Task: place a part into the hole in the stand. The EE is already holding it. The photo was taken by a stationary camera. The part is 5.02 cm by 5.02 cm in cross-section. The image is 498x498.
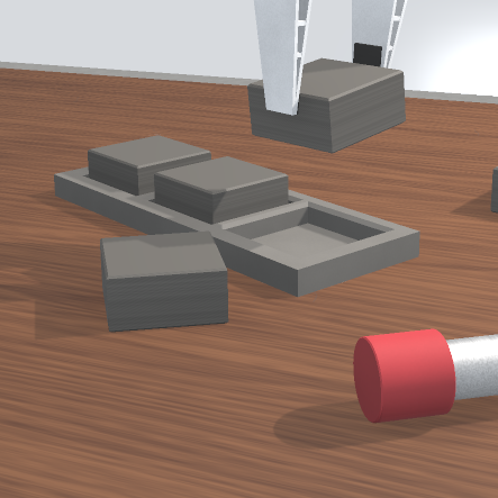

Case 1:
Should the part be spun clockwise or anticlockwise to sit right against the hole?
clockwise
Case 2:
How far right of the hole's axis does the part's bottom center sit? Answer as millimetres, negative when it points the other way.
11
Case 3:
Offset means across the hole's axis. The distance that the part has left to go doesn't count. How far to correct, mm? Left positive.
11 mm
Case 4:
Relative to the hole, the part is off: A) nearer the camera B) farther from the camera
A
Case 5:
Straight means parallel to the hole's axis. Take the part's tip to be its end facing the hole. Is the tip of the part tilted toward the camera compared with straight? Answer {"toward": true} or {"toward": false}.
{"toward": false}
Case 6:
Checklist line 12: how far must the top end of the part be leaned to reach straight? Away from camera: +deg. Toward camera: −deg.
4.3°
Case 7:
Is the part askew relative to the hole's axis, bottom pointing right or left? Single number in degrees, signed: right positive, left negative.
4.4
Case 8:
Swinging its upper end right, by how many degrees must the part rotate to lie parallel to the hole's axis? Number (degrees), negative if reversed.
4.4
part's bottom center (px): (328, 129)
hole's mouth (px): (304, 227)
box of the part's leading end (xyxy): [255, 107, 402, 153]
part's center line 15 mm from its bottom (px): (326, 98)
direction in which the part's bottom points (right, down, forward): [0.10, 0.92, 0.38]
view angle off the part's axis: 71.9°
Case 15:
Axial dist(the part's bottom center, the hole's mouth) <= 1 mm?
no
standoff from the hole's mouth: 52 mm
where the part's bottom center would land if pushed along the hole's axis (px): (327, 235)
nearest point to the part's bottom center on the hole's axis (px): (305, 123)
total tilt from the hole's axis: 6.2°
